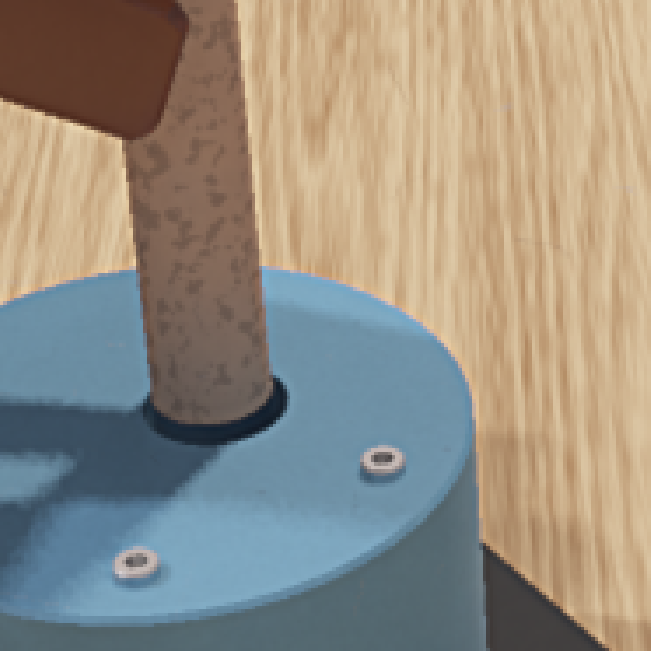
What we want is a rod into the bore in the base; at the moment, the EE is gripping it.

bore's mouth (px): [216, 403]
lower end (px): [211, 389]
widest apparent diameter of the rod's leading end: 121 px
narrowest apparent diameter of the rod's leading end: 66 px
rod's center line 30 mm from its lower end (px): [187, 150]
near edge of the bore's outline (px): [220, 444]
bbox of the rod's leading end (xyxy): [151, 356, 271, 423]
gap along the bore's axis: 1.1 mm
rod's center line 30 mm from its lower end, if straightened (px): [187, 150]
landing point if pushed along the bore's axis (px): [212, 397]
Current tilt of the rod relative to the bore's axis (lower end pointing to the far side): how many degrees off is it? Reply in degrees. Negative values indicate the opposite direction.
0
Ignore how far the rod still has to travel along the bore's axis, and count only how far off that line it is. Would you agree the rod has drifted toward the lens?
No
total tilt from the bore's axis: 0°
